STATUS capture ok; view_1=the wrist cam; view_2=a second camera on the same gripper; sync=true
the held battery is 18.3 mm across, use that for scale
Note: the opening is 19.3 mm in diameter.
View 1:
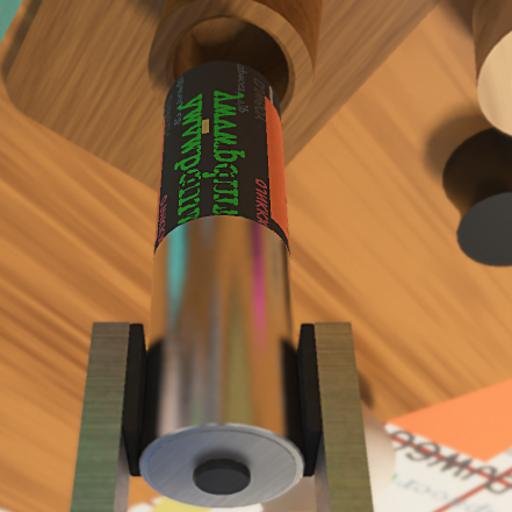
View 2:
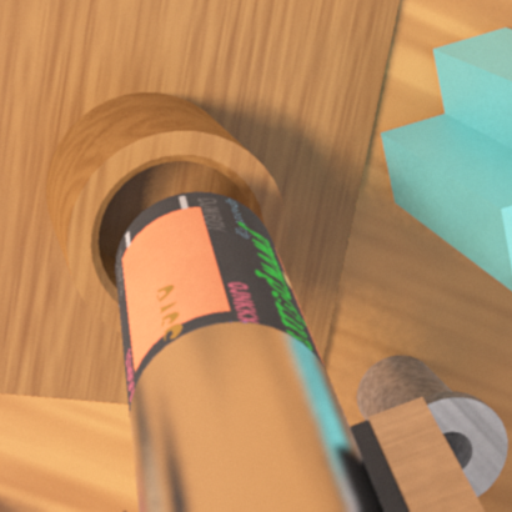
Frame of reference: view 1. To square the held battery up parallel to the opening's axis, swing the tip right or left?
Right
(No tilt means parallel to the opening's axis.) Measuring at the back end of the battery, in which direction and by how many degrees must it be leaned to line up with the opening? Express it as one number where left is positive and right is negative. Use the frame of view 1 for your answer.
+7.7°
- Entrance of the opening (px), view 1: (229, 78)
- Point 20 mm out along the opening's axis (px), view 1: (212, 157)
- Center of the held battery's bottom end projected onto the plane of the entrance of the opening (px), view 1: (229, 78)
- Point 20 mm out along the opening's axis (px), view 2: (217, 298)
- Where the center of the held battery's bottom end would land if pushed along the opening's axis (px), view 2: (178, 240)
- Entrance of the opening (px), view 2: (178, 240)
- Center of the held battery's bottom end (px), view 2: (195, 265)
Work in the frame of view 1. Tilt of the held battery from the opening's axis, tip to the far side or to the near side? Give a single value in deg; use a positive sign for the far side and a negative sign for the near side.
2.1
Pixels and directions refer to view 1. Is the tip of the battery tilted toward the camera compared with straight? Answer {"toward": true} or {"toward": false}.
{"toward": false}
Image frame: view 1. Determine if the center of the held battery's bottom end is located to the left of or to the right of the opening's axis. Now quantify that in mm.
0 mm
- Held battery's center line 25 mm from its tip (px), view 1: (221, 222)
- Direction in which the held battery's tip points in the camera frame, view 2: [0.00, -0.32, 0.95]
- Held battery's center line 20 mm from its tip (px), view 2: (215, 345)
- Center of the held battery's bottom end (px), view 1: (221, 113)
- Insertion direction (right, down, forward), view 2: [-0.12, -0.26, 0.96]
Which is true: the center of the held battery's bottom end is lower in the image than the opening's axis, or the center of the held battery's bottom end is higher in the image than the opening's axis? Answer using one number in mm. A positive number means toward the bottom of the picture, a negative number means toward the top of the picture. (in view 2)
0
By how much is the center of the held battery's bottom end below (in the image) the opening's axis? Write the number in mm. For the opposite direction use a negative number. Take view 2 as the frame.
0
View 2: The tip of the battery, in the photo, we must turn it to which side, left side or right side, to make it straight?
left
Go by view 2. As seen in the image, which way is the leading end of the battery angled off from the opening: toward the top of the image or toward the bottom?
top
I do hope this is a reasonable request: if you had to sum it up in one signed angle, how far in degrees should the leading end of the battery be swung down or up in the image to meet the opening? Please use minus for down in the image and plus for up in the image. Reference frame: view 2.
-3.8°
